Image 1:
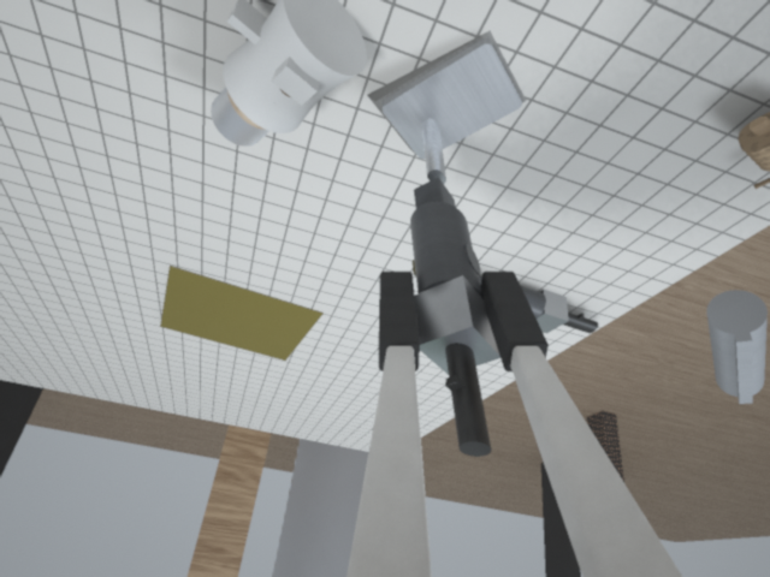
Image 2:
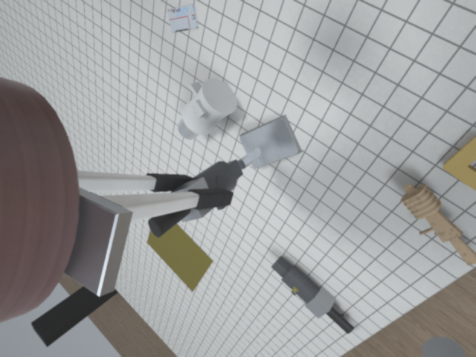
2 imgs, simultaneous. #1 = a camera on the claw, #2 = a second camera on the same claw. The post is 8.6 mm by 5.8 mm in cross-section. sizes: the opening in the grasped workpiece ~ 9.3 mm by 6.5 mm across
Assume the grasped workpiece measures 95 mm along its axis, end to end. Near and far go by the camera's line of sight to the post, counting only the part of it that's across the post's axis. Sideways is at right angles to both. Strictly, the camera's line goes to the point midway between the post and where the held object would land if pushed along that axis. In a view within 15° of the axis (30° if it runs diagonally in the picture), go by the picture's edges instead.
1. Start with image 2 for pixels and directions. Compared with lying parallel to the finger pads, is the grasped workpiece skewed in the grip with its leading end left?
yes
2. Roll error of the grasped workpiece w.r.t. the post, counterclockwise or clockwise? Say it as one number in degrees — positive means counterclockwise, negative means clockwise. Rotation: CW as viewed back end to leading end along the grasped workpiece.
-2
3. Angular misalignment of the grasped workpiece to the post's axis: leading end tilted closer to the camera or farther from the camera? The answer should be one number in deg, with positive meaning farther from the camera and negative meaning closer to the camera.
2
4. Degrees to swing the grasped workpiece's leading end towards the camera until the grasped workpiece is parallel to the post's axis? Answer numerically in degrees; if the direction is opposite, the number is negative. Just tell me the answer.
2
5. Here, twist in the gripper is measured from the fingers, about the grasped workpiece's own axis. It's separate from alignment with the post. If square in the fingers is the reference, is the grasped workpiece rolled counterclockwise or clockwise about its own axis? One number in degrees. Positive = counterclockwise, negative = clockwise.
32
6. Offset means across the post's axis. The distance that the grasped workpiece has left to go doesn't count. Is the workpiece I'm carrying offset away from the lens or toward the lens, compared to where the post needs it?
It's offset away from the lens.
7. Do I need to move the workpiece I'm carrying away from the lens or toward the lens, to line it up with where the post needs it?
I need to move it toward the lens.
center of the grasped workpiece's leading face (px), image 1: (434, 194)
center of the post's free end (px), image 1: (436, 178)
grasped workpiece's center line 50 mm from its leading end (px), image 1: (452, 305)
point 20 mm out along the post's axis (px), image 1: (441, 216)
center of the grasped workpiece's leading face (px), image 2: (235, 168)
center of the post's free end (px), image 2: (241, 164)
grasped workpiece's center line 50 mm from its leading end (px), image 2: (199, 194)
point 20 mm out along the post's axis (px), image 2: (228, 173)
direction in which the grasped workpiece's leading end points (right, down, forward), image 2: [0.46, -0.37, 0.81]
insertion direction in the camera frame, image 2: [0.49, -0.38, 0.78]
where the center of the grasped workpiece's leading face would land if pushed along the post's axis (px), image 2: (239, 164)
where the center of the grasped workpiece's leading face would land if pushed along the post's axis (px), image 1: (432, 180)
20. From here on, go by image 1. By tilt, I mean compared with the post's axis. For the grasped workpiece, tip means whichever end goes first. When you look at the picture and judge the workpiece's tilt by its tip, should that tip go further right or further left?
The tip should go further right.
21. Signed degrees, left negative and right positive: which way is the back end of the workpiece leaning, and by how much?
+2°
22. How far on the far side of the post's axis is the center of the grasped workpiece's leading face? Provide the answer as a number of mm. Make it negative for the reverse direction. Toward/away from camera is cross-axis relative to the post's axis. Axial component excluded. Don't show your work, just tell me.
1
